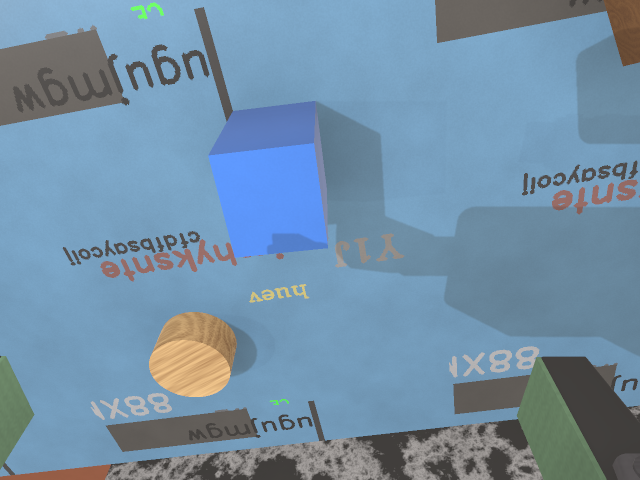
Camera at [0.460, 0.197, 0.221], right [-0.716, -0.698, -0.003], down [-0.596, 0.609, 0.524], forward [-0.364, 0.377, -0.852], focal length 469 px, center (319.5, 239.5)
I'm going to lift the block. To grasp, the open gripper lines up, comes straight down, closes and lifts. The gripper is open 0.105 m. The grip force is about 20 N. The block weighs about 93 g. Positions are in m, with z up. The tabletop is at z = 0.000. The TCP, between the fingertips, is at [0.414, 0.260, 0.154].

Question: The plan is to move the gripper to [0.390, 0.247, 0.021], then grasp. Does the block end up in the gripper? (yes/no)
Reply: no

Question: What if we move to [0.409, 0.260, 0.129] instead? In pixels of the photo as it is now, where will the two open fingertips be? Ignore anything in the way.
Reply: [90, 316] and [498, 317]

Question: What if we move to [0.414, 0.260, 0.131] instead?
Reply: [69, 312] and [490, 313]
